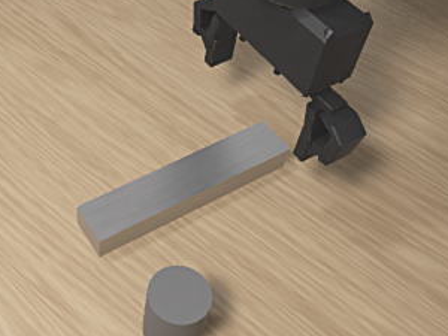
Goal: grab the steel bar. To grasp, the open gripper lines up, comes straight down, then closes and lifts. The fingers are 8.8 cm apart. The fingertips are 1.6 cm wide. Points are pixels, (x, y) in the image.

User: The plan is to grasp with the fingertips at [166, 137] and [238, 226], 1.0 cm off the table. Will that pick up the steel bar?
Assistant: Yes.
